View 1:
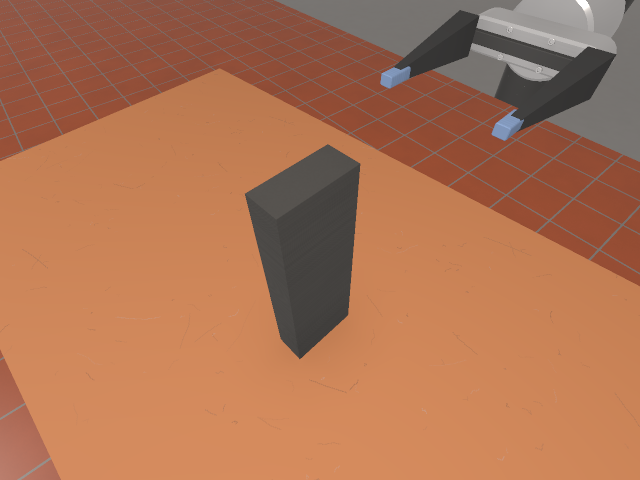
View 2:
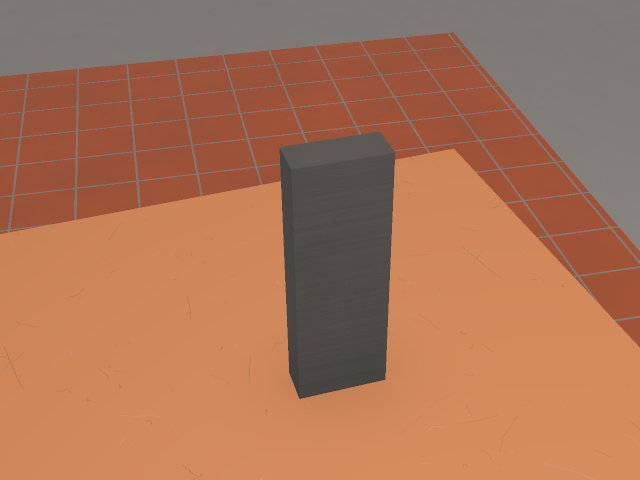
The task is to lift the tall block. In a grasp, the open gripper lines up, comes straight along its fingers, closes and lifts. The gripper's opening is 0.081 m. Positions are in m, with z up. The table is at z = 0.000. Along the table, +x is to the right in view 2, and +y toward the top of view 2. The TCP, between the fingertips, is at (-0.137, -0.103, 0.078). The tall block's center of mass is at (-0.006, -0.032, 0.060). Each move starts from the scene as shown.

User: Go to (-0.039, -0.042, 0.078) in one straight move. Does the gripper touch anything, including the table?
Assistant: No

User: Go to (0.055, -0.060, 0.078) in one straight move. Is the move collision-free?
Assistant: No.

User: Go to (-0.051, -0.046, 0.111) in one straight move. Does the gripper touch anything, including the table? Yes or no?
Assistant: No

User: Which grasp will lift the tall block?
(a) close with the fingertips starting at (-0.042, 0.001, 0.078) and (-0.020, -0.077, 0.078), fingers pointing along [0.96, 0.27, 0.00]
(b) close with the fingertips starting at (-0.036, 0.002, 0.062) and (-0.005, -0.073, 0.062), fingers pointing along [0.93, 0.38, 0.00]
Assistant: (b)

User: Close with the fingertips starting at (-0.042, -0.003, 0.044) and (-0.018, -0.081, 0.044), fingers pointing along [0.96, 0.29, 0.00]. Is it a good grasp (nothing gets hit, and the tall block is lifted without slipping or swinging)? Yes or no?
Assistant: No

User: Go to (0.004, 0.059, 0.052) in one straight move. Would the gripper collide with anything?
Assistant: Yes.

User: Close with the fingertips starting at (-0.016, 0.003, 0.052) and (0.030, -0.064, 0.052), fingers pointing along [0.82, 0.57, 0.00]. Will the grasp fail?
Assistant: No

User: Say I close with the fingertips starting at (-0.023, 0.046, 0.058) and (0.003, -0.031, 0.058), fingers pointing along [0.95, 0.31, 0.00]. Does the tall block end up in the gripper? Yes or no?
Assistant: No
